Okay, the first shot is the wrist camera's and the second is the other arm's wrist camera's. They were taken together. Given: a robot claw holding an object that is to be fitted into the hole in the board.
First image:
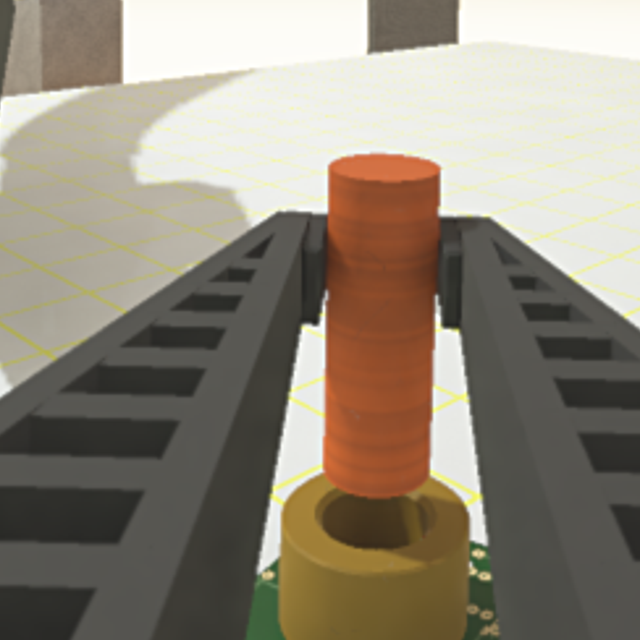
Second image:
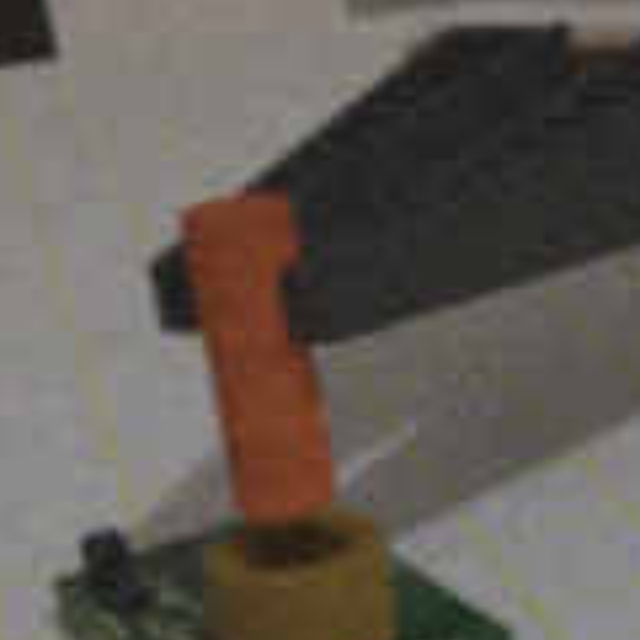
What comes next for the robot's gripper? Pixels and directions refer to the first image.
It's lined up and straight, so slide it straight in.
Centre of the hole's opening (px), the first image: (375, 513)
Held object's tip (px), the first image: (376, 467)
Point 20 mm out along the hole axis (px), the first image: (378, 379)
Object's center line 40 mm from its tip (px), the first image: (384, 189)
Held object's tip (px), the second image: (286, 500)
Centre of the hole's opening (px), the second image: (293, 544)
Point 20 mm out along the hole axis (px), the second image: (271, 417)
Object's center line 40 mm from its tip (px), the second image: (239, 231)
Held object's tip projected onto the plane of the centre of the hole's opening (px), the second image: (294, 544)
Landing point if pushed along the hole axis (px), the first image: (375, 513)
